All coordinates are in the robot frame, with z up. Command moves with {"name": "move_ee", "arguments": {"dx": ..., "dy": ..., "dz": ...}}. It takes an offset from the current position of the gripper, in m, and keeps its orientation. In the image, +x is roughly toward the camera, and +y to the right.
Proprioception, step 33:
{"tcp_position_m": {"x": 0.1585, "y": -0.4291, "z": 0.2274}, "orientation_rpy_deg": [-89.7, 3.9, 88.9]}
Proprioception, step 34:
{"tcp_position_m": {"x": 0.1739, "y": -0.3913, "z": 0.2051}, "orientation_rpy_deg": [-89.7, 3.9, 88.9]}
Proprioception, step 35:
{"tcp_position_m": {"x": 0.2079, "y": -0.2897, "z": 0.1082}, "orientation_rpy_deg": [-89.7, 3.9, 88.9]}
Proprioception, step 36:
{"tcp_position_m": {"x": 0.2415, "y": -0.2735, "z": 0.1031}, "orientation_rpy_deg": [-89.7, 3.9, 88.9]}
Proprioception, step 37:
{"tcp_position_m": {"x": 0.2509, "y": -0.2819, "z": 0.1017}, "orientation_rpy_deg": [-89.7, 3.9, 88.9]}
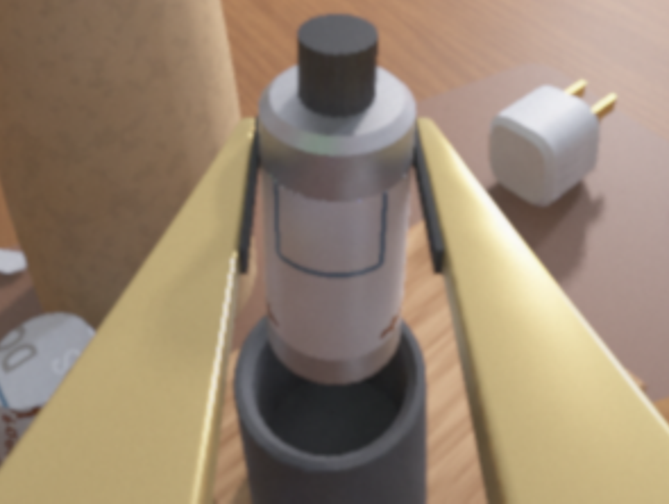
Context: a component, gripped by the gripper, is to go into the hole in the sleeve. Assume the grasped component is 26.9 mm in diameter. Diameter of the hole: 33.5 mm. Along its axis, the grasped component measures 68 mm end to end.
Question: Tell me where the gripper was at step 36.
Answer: {"x": 0.2415, "y": -0.2735, "z": 0.1031}
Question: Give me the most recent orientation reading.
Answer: [-89.7, 3.9, 88.9]
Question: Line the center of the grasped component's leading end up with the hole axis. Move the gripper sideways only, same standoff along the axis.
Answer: {"name": "move_ee", "arguments": {"dx": -0.0018, "dy": -0.0017, "dz": 0.0000}}
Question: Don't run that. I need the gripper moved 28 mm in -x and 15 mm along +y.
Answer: {"name": "move_ee", "arguments": {"dx": -0.0280, "dy": 0.0150, "dz": 0.0000}}
